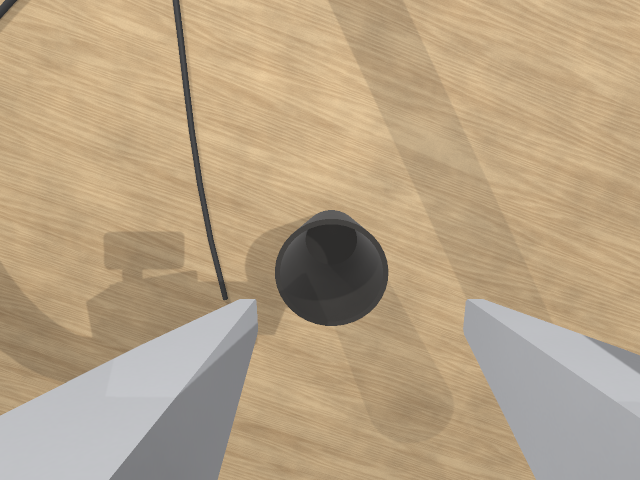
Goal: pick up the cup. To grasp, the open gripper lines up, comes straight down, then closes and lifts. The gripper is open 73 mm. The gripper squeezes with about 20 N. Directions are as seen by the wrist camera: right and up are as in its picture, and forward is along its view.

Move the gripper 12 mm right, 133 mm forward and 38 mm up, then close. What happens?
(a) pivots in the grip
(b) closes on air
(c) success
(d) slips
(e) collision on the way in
e

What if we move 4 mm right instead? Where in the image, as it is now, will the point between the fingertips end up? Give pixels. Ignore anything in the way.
(371, 315)

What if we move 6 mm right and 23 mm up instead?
(376, 251)
